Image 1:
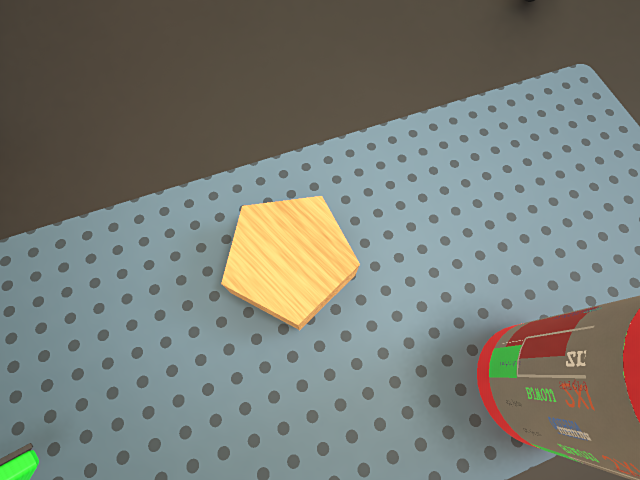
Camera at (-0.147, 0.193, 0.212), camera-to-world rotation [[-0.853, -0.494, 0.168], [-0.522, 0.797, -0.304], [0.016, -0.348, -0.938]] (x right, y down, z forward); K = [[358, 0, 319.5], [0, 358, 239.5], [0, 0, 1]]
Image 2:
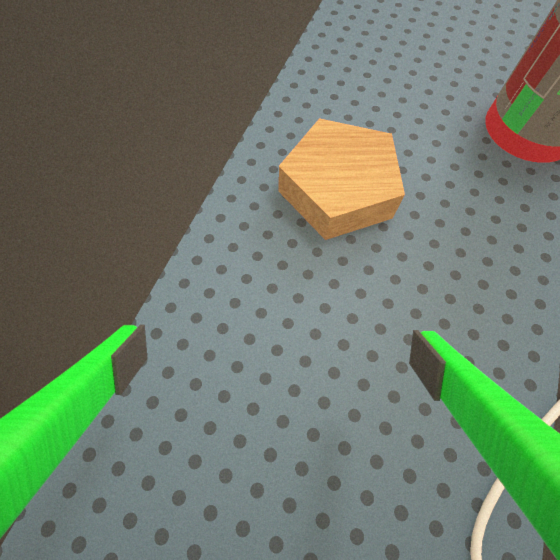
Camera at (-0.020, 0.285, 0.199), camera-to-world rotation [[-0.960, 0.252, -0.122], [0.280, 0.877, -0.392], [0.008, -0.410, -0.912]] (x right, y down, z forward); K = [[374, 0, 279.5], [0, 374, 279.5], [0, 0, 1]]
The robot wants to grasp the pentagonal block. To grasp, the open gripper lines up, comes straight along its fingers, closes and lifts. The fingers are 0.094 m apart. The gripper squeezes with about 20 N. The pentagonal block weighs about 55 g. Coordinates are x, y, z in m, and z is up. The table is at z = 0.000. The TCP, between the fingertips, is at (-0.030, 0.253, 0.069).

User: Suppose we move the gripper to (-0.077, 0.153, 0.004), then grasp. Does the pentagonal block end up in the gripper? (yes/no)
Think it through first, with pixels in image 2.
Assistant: Open fingertips: (230, 200) and (379, 202)
Their height above the table: 0.004 m
Way in: a finger hits the pentagonal block at (390, 198).
Answer: no
